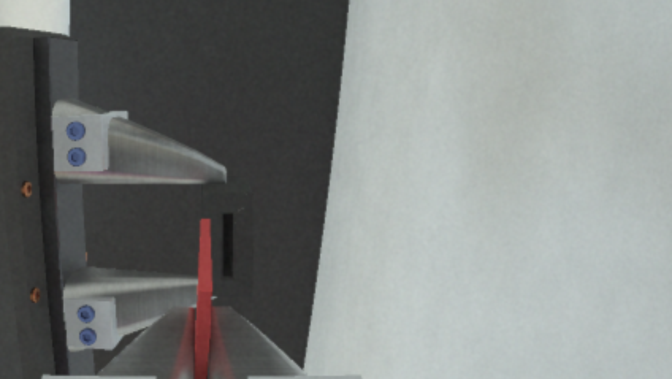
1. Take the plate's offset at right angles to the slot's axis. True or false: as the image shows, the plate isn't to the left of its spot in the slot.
False

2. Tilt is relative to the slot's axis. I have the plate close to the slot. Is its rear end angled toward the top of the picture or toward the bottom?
Top

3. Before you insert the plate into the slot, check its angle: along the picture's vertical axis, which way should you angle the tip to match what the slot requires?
Up

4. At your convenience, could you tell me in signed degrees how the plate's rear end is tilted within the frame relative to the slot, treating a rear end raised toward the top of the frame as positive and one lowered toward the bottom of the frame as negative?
+2.5°

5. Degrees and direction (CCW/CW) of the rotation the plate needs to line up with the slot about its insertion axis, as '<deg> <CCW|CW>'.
3.3 CCW

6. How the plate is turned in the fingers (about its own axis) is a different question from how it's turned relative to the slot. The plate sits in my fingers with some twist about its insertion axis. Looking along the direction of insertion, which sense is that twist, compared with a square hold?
Clockwise

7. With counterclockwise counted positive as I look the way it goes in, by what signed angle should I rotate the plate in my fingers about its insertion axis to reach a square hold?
2.8°
